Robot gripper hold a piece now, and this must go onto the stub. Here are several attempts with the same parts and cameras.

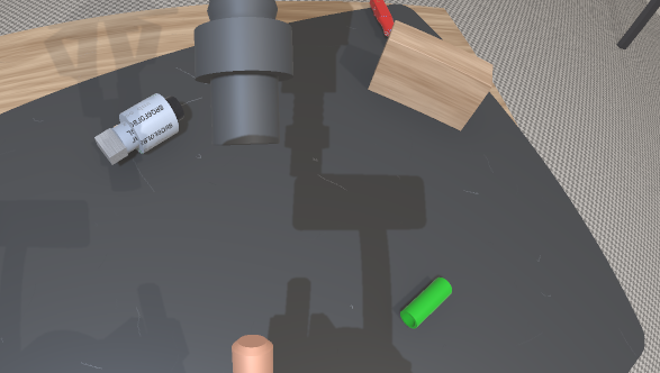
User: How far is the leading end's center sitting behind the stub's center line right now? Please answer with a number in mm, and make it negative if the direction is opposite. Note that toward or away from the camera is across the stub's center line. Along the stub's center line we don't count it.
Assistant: 0
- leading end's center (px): (246, 144)
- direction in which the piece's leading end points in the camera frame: [0.03, 0.98, 0.18]

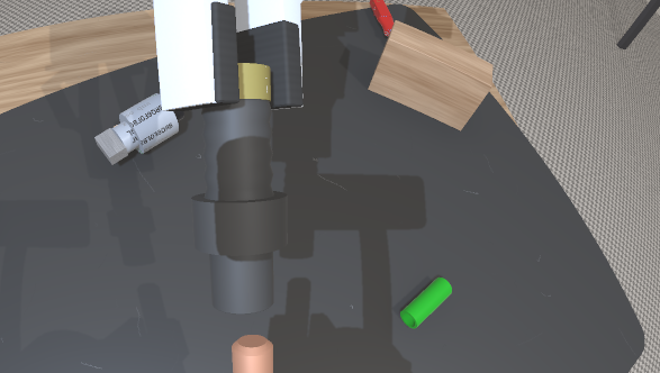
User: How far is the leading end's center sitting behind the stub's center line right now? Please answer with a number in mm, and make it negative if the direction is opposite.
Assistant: 2
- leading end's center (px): (242, 302)
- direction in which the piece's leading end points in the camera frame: [0.03, 0.98, 0.18]

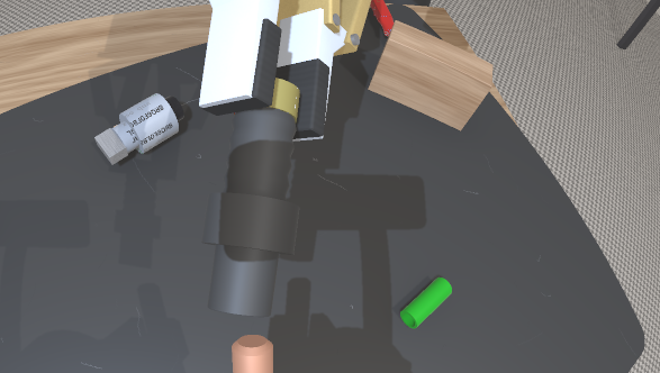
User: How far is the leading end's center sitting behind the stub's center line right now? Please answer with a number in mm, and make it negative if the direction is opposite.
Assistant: -3
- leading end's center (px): (239, 311)
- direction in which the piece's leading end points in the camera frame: [-0.13, 0.99, -0.11]

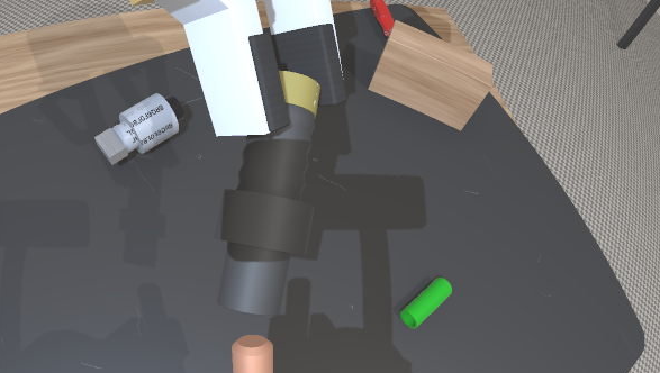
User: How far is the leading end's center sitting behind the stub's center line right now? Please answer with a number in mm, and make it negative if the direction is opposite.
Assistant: -3
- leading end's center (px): (248, 307)
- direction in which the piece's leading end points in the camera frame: [-0.18, 0.98, -0.04]

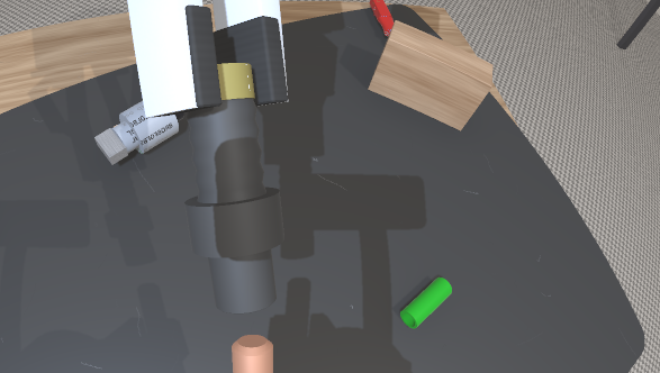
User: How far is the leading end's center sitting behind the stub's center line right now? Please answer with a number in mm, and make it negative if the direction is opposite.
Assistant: 2
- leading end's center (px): (245, 300)
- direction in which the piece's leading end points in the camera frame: [0.12, 0.97, 0.21]

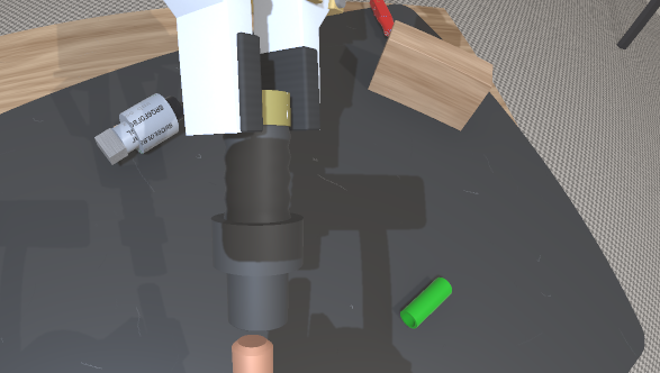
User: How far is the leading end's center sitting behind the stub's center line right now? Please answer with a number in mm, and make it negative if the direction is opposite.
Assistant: 4
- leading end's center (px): (257, 319)
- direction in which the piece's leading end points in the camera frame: [0.01, 0.99, 0.16]

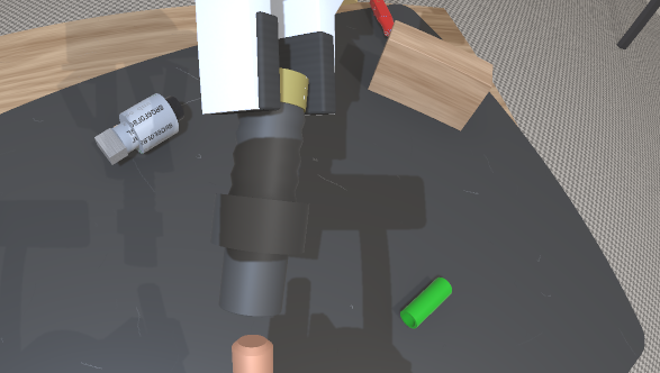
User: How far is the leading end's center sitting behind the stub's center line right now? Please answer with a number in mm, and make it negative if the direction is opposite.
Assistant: -2
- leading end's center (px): (250, 308)
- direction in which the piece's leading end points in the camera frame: [-0.11, 0.99, 0.04]

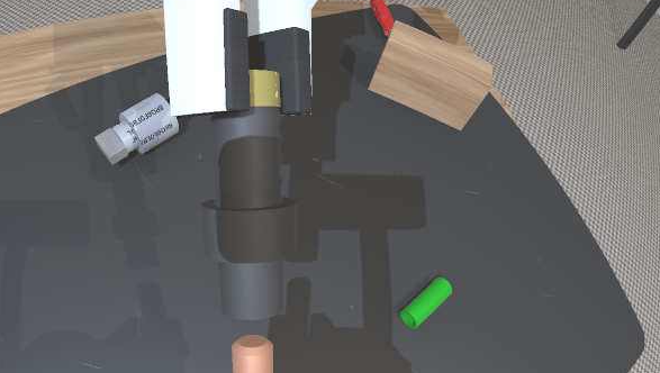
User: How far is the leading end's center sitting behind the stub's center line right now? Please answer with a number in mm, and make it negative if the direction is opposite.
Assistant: 2
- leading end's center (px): (252, 308)
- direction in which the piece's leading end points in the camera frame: [0.03, 0.98, 0.19]
